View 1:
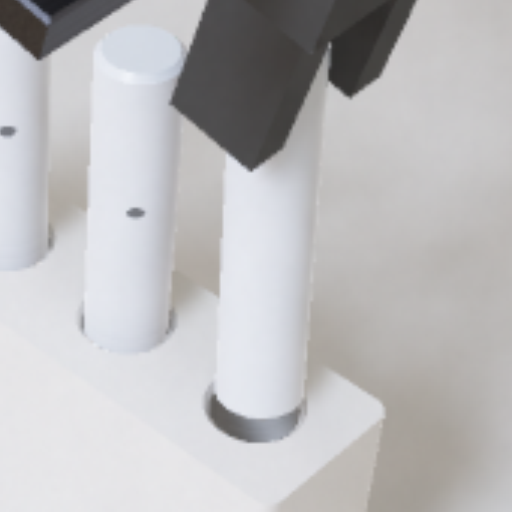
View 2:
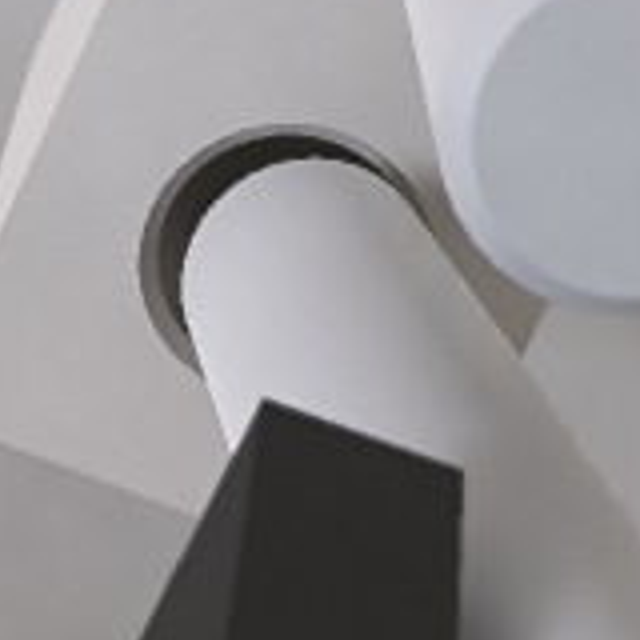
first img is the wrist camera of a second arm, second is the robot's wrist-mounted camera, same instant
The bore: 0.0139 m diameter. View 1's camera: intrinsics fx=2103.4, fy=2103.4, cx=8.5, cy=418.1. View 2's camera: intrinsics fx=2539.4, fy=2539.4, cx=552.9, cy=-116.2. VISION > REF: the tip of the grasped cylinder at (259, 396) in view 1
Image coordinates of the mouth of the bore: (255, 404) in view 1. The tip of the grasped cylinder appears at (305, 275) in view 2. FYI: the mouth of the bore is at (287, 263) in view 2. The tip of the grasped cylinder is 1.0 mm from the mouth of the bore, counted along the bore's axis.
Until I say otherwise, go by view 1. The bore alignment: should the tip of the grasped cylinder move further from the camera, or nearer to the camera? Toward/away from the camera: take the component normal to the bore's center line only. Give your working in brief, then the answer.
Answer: View 1: tip at (259, 396), bore at (255, 404)
View 2: tip at (305, 275), bore at (287, 263)
Let g be the gap along the axis, d the offset away from view 1's camera, and s the offset to the right in view 1
s ≈ 0.5 mm
In view 1 it looks 1.3 mm out along the axis: 0.69 g + 0.72 d = 1.3
In view 2 it looks 0.9 mm across the axis (right is positive): 0.99 d + 0.17 s = 0.9
Solving: g = 1.0 mm, d = 0.8 mm
Final answer: Nearer
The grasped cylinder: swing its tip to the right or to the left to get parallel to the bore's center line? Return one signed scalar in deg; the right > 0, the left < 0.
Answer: -3
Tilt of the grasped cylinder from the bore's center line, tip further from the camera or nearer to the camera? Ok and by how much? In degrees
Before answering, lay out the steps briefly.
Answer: Tip at (259, 396)
30 mm back along its center line: (269, 229)
If it were straight, that would be at (277, 248)
The difference has a component of 20.5 px further from the camera
At about 4.72 px/mm, that's 20.5 / 4.72 = 4.3 mm
Its back end leans asin(4.3 / 30) = 8° that way, so its tip points nearer to the camera
Final answer: Nearer, 8°
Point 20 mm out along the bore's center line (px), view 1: (266, 309)
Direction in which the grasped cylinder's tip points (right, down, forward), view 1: [0.03, 0.79, 0.62]
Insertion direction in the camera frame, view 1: [0.00, 0.68, 0.73]
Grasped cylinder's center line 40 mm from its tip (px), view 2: (463, 579)
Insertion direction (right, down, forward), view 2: [-0.11, -0.22, 0.97]
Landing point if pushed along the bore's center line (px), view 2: (304, 268)
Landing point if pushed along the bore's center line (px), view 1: (258, 401)
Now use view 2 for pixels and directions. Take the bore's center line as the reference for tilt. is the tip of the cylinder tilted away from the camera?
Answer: yes
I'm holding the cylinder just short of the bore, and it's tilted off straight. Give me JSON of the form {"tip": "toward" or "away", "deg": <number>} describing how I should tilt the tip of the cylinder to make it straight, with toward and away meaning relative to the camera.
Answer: {"tip": "toward", "deg": 4}
